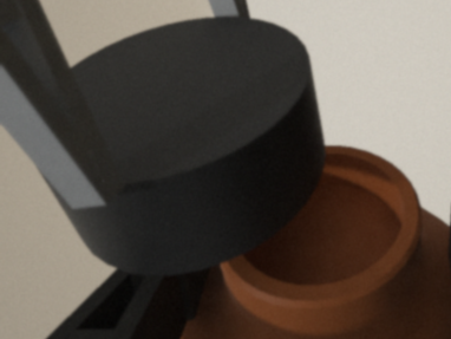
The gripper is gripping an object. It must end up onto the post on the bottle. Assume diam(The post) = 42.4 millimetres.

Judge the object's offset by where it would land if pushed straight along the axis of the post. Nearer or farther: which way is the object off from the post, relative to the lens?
Farther
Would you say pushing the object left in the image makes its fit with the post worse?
Yes
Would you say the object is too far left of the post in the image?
Yes
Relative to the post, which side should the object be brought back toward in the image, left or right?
Right
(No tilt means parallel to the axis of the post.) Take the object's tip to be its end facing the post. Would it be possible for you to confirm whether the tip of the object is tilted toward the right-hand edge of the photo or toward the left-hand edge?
It is tilted toward the right-hand edge.
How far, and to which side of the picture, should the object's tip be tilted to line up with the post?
4° to the left
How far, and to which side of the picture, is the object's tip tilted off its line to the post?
4° to the right
